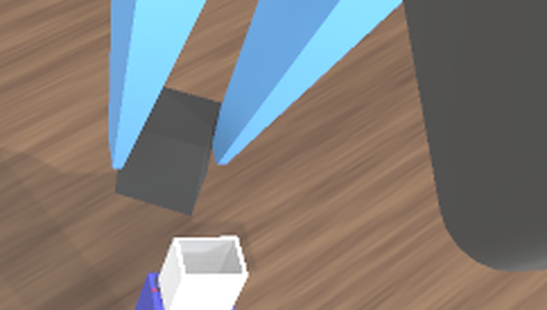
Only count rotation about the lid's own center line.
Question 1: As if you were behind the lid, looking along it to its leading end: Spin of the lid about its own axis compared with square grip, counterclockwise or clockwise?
clockwise

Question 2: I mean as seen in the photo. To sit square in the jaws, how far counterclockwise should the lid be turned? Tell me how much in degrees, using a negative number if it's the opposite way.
27

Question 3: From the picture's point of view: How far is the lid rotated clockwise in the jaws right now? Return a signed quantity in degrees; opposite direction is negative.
27
